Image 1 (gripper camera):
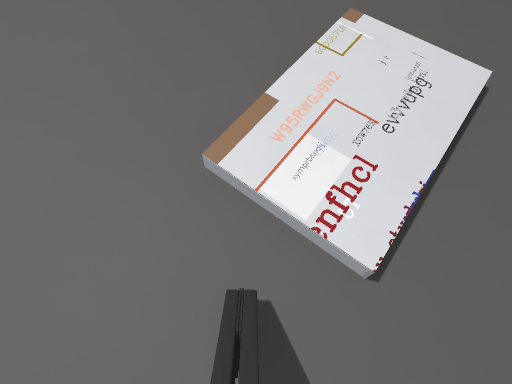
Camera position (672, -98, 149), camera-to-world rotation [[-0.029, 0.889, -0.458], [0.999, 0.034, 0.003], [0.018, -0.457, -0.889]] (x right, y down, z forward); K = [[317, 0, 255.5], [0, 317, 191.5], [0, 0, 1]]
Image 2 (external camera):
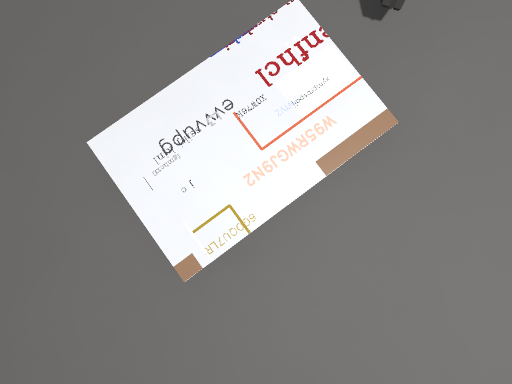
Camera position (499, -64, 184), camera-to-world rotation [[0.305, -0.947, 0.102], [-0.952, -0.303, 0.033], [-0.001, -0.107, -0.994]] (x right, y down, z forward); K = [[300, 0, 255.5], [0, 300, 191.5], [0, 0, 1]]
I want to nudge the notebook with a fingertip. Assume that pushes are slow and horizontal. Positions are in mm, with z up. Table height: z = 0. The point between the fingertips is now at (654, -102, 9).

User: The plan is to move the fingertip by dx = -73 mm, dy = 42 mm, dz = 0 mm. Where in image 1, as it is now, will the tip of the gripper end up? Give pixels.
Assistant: (328, 163)

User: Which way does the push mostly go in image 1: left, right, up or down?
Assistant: up

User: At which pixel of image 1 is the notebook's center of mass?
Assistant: (356, 116)

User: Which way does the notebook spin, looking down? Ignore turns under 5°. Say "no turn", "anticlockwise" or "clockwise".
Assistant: no turn
